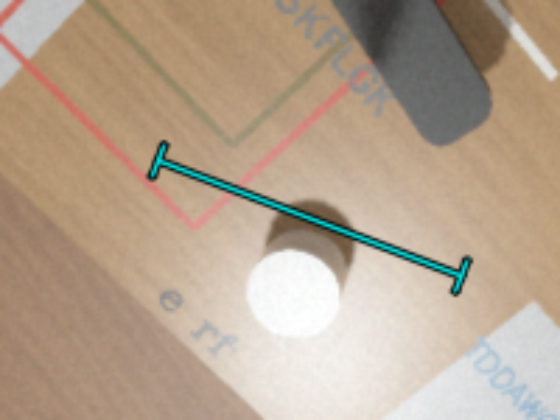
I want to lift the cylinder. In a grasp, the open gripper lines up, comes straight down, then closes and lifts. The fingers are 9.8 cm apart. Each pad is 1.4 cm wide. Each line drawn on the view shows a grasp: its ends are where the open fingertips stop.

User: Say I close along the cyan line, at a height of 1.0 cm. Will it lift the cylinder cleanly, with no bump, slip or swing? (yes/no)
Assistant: no
